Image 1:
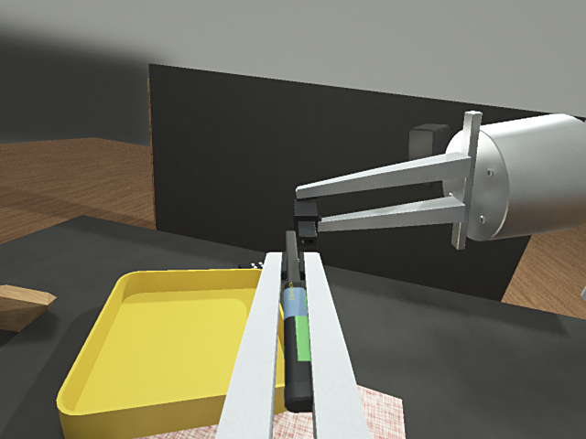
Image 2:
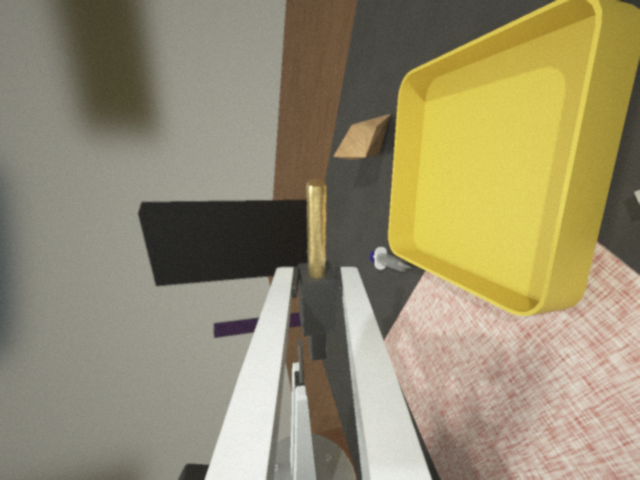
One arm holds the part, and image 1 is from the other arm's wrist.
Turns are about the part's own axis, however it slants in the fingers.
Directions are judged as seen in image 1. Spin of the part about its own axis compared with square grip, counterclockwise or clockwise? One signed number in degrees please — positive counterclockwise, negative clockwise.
-9.5
